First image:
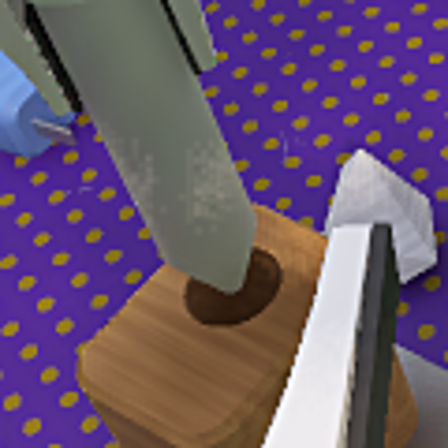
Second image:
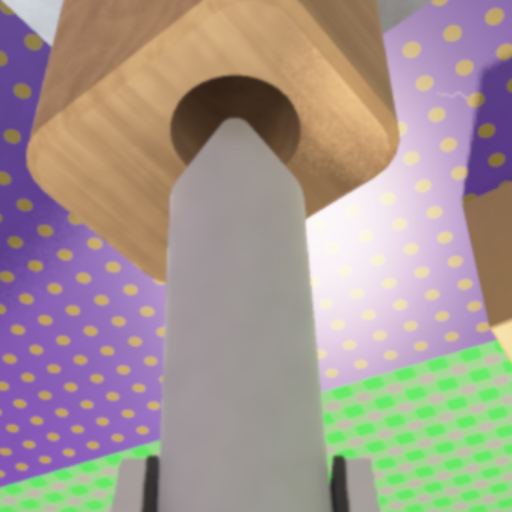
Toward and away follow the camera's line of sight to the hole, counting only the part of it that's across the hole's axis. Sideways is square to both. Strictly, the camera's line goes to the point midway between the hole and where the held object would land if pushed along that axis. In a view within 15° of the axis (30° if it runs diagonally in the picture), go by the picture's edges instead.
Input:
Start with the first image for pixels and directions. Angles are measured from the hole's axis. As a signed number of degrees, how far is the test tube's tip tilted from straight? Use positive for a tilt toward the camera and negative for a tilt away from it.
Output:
-2°
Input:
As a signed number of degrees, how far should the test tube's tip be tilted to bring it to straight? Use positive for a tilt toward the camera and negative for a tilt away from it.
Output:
+2°
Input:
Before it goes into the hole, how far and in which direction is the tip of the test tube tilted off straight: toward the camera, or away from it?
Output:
2° away from the camera
